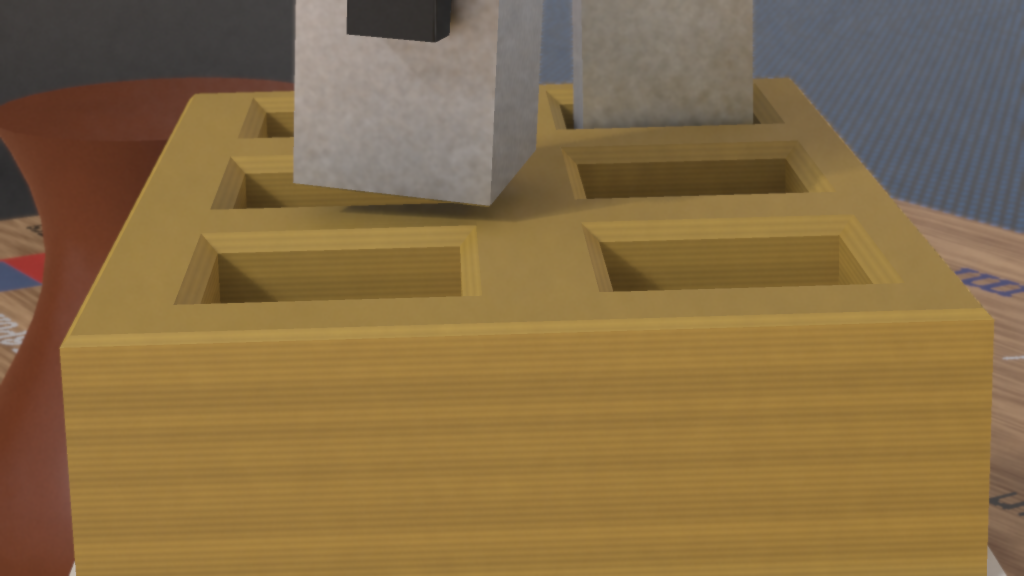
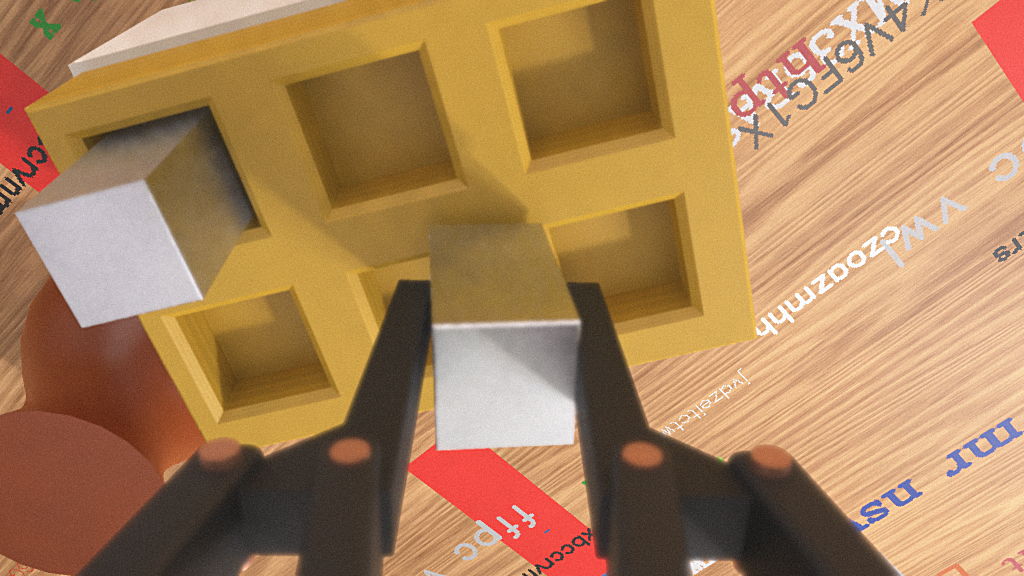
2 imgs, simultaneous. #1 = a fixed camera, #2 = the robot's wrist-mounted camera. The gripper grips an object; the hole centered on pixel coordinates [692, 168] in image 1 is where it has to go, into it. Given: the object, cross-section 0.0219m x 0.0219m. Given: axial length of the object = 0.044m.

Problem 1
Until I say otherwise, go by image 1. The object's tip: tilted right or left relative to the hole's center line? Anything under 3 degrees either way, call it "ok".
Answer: left
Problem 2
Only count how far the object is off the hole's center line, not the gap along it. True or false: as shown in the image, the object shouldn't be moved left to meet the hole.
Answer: True
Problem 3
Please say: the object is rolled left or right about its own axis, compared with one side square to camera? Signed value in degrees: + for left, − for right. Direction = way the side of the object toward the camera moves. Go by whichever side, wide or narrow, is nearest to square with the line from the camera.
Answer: 14.9
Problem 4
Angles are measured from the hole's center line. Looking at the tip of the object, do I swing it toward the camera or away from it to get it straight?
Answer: Toward
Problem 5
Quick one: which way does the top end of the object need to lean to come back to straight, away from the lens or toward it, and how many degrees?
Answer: Away from the lens, 5.2°
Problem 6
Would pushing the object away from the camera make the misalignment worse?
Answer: No
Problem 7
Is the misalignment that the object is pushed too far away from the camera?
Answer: No
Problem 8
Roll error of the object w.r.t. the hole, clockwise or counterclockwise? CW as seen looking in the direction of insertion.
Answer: clockwise
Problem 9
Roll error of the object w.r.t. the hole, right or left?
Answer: left
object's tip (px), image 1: [418, 168]
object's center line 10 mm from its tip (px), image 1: [420, 81]
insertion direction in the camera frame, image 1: [0.02, 0.97, 0.25]
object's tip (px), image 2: [485, 275]
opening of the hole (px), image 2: [372, 136]
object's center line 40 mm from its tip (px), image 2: [503, 375]
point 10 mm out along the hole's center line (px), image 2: [365, 155]
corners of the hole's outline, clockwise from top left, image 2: [282, 87], [417, 52], [457, 182], [330, 213]
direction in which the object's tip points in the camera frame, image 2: [-0.10, -0.41, 0.91]
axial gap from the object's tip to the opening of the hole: 3.8 mm
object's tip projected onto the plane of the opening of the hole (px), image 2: [485, 266]
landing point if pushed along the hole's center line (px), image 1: [419, 201]
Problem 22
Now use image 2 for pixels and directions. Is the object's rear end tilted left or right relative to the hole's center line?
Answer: right
